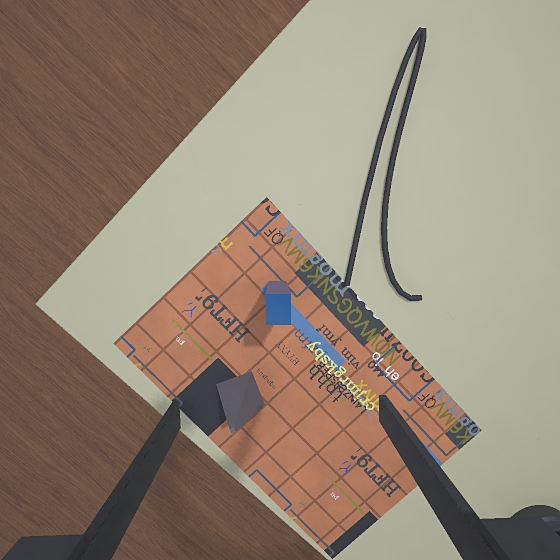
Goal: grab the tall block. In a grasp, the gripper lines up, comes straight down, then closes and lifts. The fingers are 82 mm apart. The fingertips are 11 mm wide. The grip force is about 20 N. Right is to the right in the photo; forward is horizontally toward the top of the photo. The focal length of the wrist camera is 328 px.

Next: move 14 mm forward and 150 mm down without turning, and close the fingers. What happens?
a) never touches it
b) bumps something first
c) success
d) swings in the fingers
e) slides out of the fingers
c
